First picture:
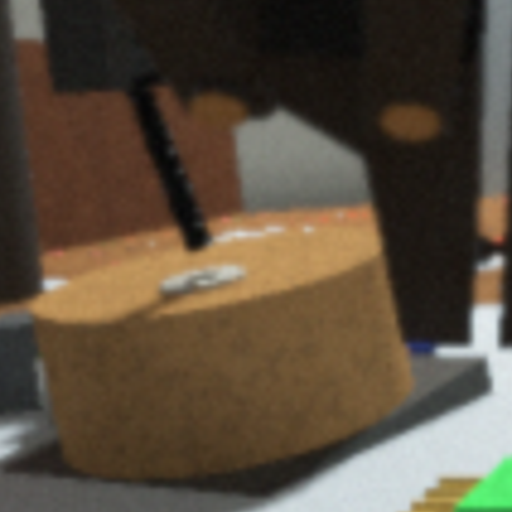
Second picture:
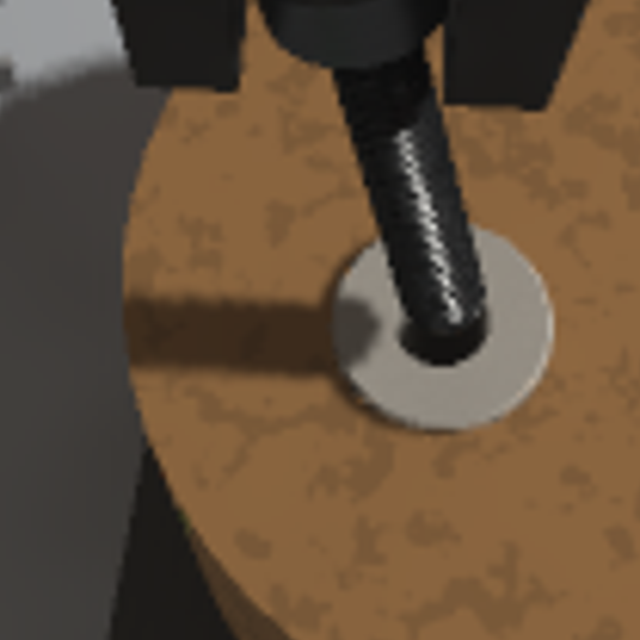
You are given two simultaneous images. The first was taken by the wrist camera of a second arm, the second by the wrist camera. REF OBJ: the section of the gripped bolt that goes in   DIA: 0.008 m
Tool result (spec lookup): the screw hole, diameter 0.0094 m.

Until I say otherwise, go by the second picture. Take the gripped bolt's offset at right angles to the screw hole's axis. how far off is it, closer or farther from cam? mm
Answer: closer, 1.1 mm

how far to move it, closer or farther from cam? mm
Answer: farther, 1.1 mm

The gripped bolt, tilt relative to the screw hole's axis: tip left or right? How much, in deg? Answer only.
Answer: Right, 7°

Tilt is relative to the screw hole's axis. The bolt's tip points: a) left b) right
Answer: b

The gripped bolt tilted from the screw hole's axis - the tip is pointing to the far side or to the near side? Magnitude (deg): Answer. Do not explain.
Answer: Near side, 7°

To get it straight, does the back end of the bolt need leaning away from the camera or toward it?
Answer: Toward the camera
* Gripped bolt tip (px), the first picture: (200, 247)
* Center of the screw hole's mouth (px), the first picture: (201, 277)
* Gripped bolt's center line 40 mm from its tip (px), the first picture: (141, 96)
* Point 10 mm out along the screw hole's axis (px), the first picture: (194, 238)
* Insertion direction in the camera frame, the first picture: [0.15, 0.97, 0.21]
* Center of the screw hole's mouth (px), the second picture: (440, 320)
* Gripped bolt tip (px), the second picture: (443, 299)
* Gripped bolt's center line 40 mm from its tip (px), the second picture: (369, 30)
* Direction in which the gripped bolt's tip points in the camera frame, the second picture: [0.20, 0.64, 0.75]
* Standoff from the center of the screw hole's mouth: 7.4 mm
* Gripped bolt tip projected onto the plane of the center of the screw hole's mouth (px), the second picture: (445, 331)
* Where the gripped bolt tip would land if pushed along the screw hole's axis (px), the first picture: (206, 276)
